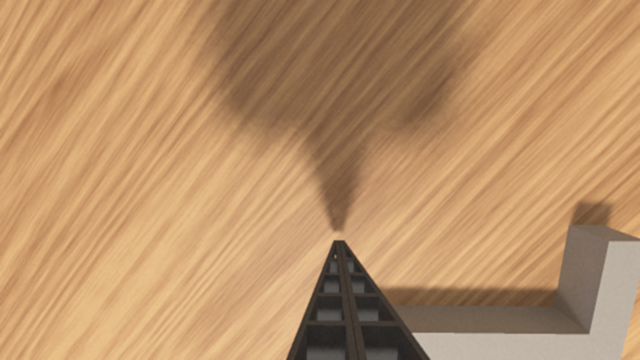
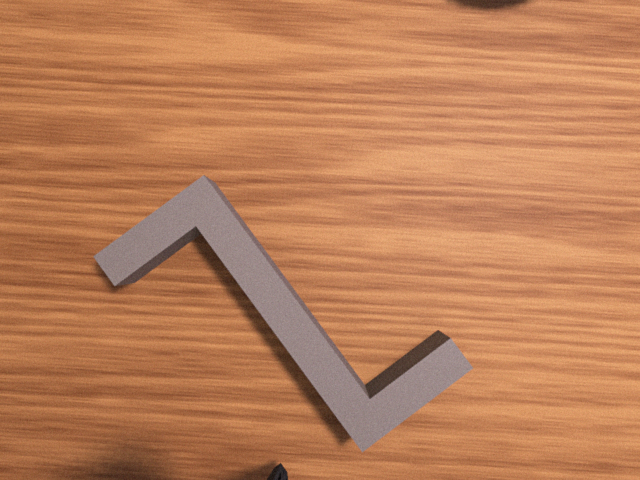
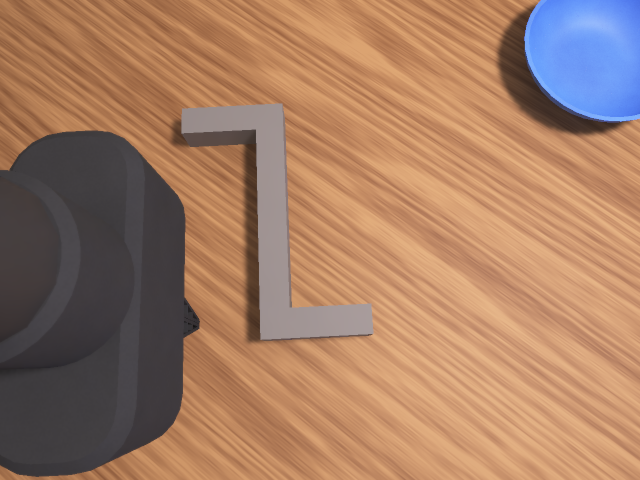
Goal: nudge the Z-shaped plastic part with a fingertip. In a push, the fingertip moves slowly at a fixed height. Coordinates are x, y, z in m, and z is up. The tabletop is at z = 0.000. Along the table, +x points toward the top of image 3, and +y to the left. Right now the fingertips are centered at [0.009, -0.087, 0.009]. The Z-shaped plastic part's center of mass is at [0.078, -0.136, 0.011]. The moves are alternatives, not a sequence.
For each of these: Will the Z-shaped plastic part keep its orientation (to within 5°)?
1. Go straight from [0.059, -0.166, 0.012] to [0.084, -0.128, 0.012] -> Yes
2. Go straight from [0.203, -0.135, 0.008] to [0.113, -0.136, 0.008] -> Yes
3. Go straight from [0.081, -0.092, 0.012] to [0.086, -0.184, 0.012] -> No
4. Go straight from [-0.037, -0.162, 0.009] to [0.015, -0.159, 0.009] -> Yes
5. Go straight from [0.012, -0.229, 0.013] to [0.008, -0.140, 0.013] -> No
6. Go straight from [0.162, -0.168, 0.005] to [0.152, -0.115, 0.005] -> No
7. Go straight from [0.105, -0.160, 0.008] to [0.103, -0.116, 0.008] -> No
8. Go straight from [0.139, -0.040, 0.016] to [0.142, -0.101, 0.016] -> No
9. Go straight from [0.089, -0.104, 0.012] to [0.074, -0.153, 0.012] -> Yes
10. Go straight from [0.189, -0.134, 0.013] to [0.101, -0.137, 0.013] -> Yes
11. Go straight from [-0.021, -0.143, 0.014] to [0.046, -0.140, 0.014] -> Yes
